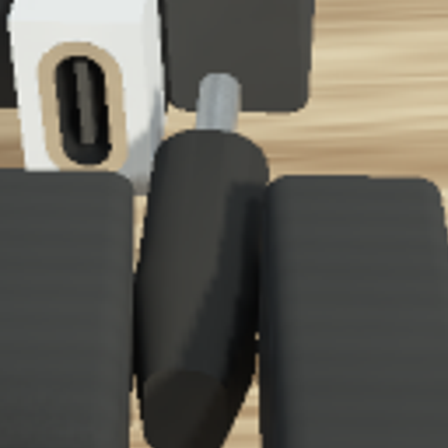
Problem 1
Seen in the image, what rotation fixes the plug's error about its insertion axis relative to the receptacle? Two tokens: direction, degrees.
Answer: anticlockwise 3.4
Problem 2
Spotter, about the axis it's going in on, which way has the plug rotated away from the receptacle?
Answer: Clockwise
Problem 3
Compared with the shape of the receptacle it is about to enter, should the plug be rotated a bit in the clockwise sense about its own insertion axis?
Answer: No
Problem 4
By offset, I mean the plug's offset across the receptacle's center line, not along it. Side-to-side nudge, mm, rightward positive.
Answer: -8.8 mm
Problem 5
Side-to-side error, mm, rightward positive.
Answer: 8.8 mm
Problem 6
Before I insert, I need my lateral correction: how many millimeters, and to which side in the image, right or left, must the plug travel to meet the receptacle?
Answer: 8.8 mm, left
